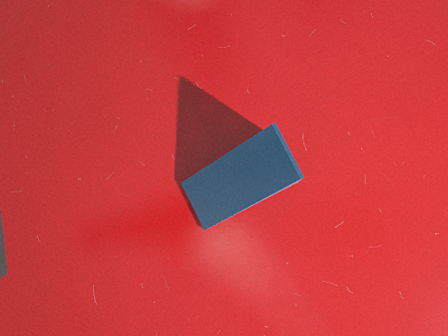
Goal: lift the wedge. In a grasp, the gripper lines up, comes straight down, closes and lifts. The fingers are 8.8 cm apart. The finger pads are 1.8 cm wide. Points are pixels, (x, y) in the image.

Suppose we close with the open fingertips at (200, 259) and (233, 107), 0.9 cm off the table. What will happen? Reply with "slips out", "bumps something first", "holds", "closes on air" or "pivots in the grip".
slips out
